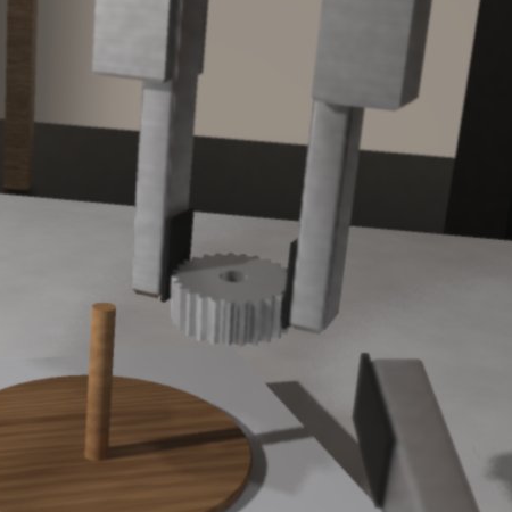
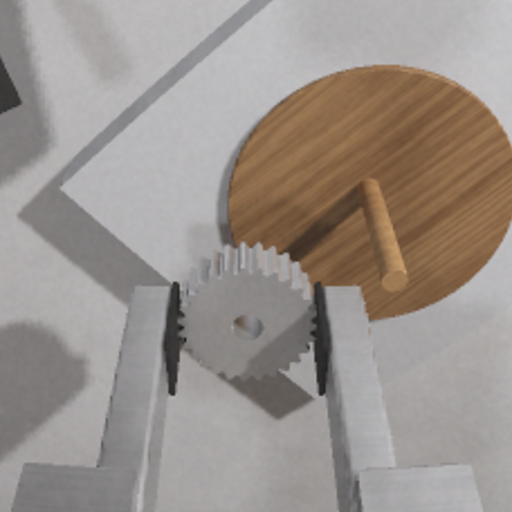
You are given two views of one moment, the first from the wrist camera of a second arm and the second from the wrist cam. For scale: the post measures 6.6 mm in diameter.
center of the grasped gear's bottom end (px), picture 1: (231, 317)
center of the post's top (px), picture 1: (104, 306)
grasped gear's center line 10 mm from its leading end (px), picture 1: (233, 281)
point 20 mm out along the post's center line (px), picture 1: (107, 236)
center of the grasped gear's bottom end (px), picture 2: (247, 299)
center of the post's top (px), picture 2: (394, 281)
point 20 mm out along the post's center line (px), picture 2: (410, 336)
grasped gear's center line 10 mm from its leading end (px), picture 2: (247, 324)
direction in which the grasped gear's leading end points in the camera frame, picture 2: [0.00, -0.41, 0.91]
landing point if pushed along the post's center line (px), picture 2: (247, 288)
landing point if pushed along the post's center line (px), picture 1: (229, 333)

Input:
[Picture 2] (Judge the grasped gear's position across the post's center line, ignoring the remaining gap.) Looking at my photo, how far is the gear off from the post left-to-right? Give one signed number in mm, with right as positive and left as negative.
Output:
-35.7 mm

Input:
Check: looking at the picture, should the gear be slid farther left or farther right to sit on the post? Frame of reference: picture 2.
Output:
Farther right

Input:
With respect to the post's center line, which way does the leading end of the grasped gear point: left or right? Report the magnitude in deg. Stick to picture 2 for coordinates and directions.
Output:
1° left

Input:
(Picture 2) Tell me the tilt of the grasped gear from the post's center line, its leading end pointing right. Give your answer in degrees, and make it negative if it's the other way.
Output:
-1

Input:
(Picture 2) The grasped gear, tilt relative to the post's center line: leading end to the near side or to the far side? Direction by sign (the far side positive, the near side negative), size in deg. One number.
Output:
6

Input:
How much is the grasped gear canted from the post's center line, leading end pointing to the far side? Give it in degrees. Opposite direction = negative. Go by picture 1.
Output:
6
